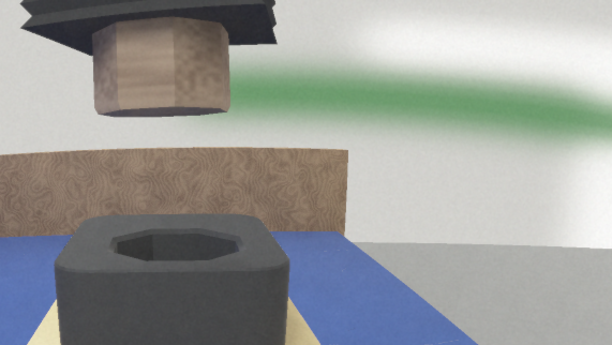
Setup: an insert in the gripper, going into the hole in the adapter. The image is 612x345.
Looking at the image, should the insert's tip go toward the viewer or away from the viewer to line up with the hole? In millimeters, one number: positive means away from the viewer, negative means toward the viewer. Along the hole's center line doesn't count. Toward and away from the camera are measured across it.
0

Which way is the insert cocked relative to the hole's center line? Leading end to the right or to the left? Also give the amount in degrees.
Right, 1°

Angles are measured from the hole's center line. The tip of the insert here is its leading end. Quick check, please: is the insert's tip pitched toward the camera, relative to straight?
Yes

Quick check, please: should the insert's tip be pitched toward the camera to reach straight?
No

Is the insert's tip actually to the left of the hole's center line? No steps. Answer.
Yes
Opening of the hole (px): (176, 242)
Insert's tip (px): (163, 112)
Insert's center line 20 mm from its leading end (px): (160, 13)
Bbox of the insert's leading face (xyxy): [100, 106, 226, 117]
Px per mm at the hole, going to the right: 4.9
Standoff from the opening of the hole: 26 mm
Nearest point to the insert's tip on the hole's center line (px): (175, 112)
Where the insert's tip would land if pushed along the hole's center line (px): (165, 243)
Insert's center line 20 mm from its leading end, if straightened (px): (162, 12)
